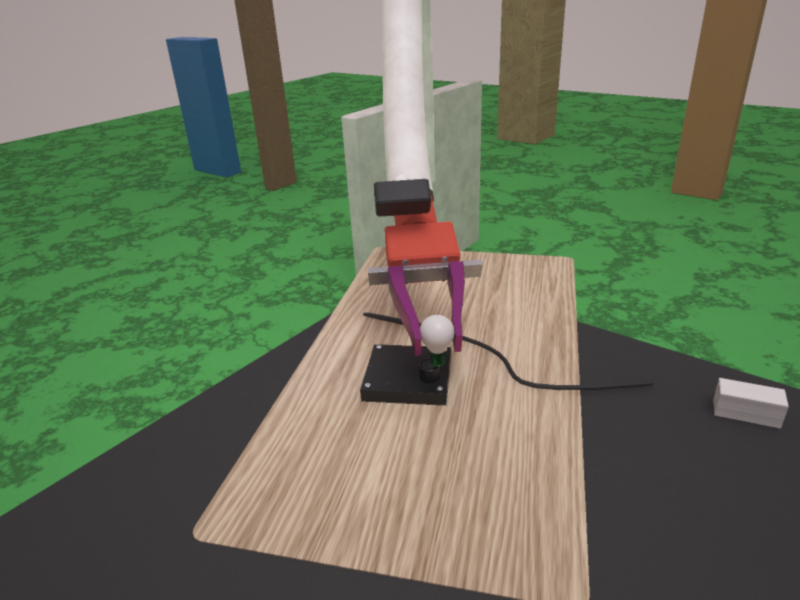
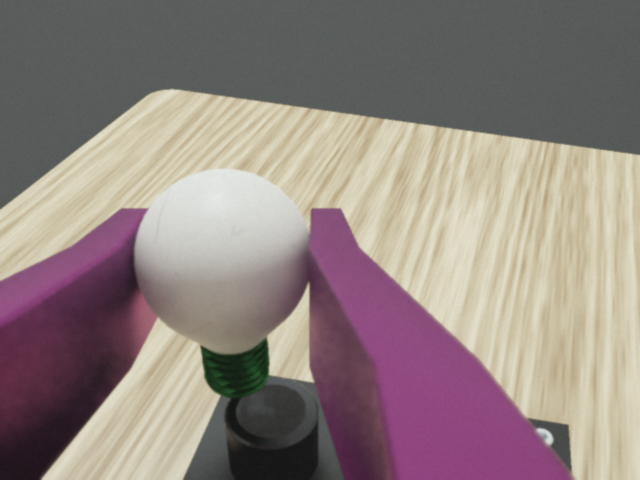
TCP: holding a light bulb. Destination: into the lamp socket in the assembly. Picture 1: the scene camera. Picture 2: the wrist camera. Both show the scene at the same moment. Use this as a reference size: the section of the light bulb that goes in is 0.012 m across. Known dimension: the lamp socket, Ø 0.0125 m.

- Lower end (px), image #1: [437, 362]
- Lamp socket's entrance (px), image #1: [429, 364]
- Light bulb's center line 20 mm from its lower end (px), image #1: [437, 340]
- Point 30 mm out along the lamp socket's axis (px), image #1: [428, 333]
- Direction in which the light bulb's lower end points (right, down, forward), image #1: [0.05, 0.91, 0.41]
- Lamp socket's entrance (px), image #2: [271, 409]
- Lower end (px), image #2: [237, 373]
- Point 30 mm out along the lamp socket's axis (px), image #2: [264, 276]
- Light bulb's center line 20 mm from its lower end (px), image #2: [228, 293]
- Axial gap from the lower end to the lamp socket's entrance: 4.3 mm
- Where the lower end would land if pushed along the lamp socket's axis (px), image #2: [238, 390]
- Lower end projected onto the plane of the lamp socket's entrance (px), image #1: [437, 367]

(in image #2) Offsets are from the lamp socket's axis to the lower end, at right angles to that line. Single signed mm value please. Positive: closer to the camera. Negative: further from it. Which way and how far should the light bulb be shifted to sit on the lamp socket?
5.5

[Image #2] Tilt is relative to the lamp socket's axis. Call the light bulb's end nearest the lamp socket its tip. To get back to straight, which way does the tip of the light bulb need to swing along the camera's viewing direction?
Toward the camera

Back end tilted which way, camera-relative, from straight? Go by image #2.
Toward the camera.

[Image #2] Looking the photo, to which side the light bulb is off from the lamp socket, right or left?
Left

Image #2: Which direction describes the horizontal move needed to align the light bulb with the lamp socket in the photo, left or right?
Right

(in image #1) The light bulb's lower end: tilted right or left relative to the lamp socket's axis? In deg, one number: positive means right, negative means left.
0
